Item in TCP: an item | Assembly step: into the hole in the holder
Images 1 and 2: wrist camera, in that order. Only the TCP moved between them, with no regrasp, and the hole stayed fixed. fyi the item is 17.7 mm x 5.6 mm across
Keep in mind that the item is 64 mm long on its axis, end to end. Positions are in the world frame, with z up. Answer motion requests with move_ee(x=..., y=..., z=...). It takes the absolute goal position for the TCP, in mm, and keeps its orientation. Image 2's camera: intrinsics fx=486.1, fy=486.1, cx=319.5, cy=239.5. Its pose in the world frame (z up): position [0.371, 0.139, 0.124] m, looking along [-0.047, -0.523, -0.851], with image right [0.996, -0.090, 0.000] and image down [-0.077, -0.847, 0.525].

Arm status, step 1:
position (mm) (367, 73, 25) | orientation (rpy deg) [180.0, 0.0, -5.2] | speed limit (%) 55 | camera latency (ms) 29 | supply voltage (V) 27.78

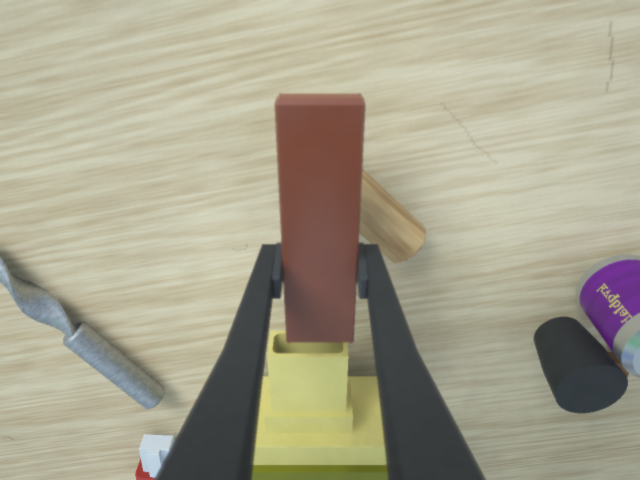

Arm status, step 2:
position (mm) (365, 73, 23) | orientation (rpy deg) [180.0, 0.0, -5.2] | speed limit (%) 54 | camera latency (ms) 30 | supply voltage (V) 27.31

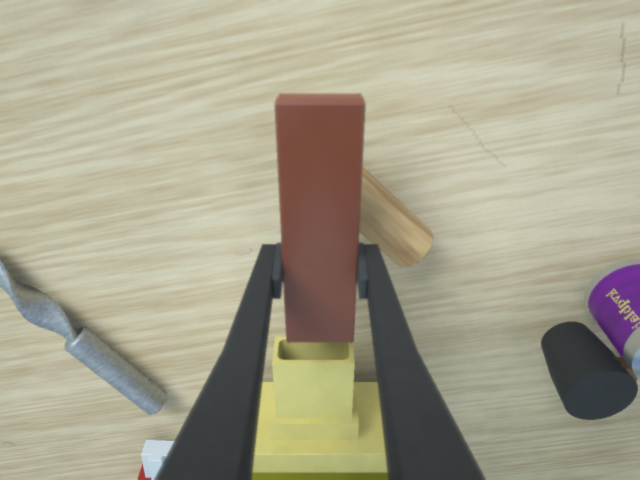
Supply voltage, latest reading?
27.31 V
